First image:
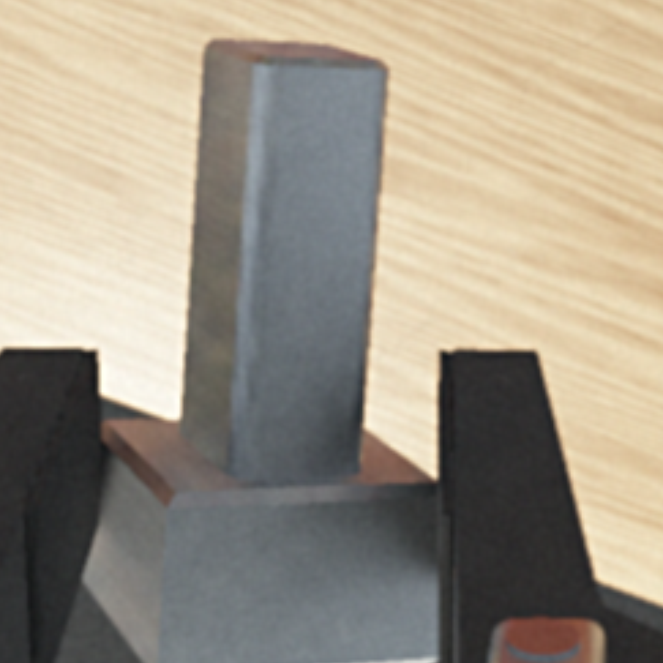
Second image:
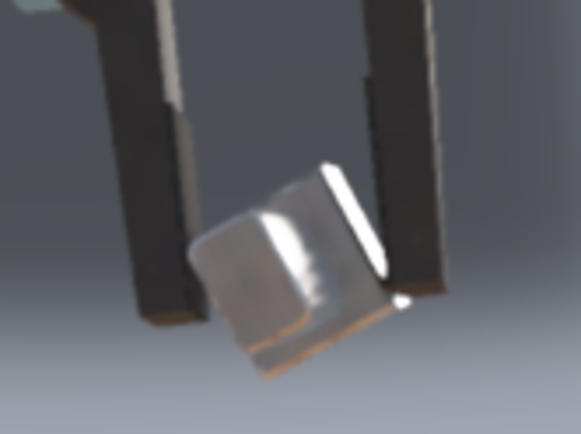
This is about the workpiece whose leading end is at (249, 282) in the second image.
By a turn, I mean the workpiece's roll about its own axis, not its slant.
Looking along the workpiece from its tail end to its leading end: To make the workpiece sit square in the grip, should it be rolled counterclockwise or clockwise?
counterclockwise
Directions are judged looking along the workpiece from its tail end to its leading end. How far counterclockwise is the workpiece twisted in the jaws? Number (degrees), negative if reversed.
-22
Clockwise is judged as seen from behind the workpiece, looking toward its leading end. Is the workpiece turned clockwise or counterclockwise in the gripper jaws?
clockwise
